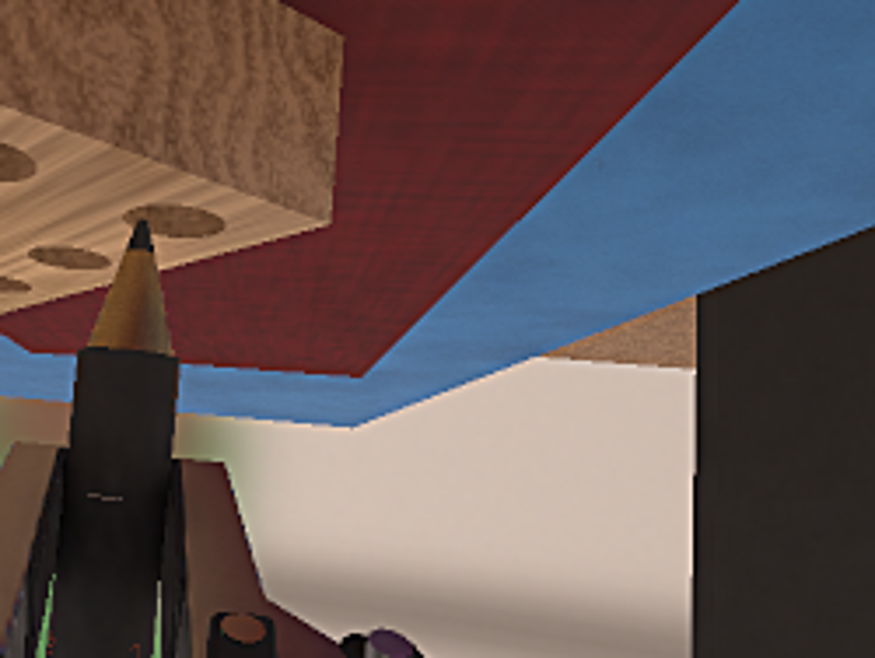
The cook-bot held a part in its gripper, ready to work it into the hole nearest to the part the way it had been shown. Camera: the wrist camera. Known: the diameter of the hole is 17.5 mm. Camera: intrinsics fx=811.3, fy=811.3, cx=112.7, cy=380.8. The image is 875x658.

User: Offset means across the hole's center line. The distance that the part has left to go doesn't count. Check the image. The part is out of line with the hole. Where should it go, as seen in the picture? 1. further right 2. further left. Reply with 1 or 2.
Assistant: 1
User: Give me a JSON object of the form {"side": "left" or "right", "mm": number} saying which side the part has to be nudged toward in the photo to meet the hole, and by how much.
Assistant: {"side": "right", "mm": 5.1}
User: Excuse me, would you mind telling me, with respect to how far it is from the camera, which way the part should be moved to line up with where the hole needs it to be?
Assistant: Farther from the camera
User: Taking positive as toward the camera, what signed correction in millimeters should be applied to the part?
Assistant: -7.1 mm
